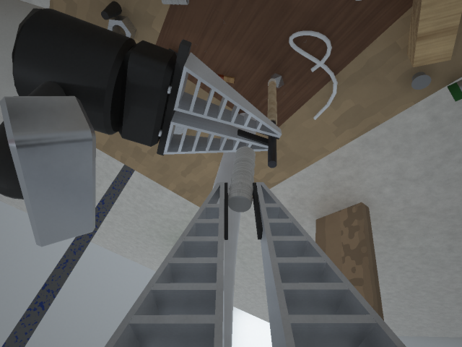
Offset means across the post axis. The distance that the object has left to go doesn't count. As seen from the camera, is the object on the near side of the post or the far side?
near
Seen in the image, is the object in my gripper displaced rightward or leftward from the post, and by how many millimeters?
Leftward, 16.7 mm
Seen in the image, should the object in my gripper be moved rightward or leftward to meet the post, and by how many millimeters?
Rightward, 16.7 mm
